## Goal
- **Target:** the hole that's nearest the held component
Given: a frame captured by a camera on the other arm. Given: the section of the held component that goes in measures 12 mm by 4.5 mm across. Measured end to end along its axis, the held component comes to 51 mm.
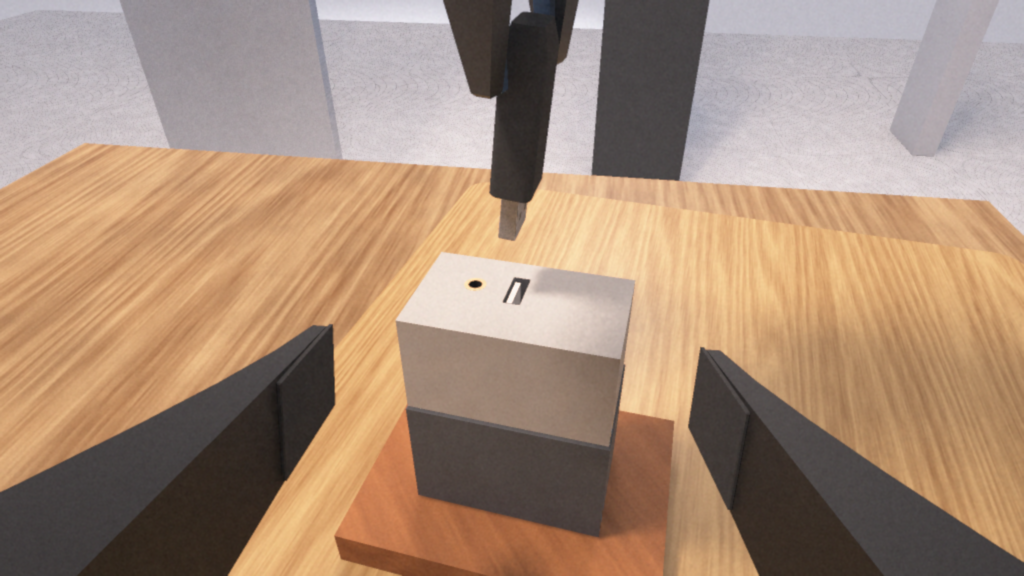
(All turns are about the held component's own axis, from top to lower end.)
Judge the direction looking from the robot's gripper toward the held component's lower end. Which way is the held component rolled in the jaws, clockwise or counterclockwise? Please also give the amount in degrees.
Counterclockwise, 19 degrees
